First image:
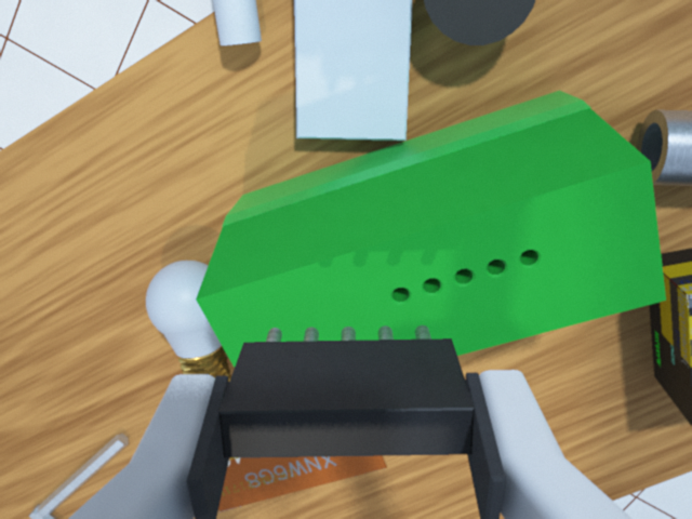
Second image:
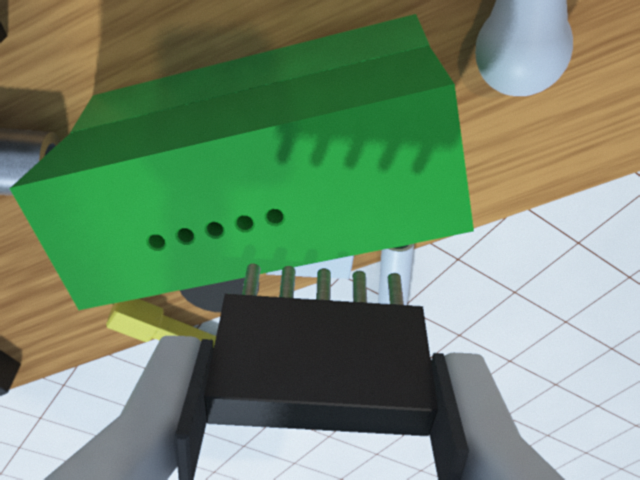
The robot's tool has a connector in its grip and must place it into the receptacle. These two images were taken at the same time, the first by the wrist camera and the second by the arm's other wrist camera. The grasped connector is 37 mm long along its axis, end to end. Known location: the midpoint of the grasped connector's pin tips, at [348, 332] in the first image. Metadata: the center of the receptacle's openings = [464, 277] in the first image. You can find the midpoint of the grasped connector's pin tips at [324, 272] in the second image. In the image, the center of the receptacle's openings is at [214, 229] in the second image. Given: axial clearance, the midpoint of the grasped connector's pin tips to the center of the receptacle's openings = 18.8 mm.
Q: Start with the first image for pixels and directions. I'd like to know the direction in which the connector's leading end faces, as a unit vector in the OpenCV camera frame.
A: [0.01, -0.33, 0.94]

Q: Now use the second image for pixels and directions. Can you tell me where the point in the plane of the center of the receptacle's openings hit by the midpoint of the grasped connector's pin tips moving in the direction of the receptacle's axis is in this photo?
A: [324, 231]

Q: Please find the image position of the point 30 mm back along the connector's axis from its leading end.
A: [320, 385]

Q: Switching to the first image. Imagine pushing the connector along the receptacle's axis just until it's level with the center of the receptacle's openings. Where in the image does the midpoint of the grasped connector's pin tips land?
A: [348, 285]

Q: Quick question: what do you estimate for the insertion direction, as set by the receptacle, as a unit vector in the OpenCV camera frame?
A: [0.00, -0.50, 0.86]

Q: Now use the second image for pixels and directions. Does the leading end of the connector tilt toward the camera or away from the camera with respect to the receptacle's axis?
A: Toward

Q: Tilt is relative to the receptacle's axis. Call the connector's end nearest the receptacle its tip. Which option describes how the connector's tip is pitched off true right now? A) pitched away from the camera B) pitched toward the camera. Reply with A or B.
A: B

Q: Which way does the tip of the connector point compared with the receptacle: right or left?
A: Left

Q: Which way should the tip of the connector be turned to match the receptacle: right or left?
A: Right

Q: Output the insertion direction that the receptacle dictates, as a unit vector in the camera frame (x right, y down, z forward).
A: [0.01, -0.50, 0.86]

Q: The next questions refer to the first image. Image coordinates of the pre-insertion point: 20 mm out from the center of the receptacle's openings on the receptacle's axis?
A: [479, 327]

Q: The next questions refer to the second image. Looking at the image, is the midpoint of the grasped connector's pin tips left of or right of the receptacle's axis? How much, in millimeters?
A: Right, 27.6 mm

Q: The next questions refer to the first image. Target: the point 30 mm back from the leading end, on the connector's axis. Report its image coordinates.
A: [347, 410]

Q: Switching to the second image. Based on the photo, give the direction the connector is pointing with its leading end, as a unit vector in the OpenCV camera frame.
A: [0.02, -0.66, 0.75]

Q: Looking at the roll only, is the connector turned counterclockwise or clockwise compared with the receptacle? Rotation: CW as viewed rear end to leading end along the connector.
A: Clockwise

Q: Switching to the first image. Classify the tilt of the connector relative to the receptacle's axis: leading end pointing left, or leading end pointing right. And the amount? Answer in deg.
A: Left, 1°

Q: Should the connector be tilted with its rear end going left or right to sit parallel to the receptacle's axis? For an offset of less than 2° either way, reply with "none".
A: none
